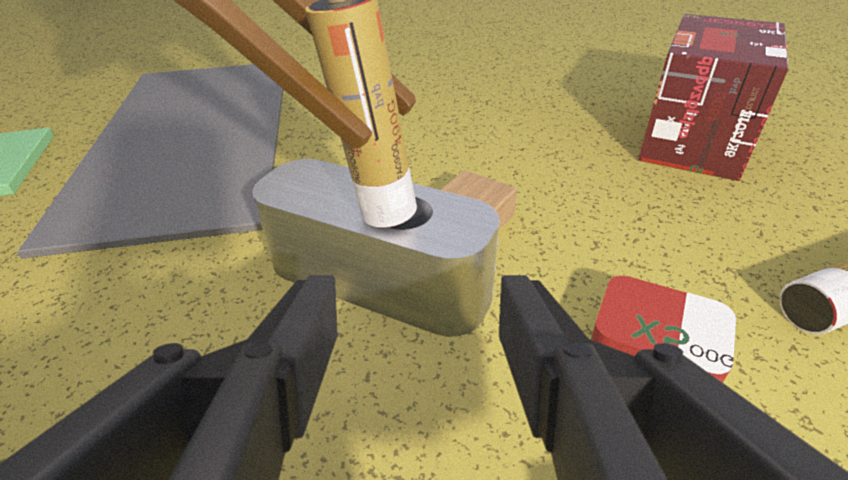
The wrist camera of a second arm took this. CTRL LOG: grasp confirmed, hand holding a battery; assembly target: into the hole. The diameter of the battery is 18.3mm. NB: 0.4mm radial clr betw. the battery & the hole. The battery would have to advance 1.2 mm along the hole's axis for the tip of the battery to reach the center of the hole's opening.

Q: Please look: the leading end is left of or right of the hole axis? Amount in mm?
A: 4.9 mm left

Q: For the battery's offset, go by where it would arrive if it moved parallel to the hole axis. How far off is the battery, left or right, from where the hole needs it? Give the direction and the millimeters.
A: 4.9 mm left

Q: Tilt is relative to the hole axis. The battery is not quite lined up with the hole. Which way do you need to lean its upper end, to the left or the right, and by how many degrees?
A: To the right, 7°

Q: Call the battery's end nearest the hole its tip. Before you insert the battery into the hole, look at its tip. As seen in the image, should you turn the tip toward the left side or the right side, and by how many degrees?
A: The left side, 7 degrees

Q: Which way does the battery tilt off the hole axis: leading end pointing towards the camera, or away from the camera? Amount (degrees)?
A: 2° towards

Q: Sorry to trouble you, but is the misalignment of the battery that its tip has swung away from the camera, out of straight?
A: No
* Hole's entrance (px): (404, 212)
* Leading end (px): (389, 211)
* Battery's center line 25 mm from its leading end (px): (373, 143)
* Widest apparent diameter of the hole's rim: 57 px
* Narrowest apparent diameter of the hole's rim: 33 px
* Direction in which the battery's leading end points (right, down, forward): [0.16, 0.79, 0.60]
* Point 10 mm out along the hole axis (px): (402, 186)
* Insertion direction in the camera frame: [0.03, 0.77, 0.63]
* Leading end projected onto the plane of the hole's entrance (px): (389, 214)
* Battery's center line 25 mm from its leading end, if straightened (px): (383, 143)
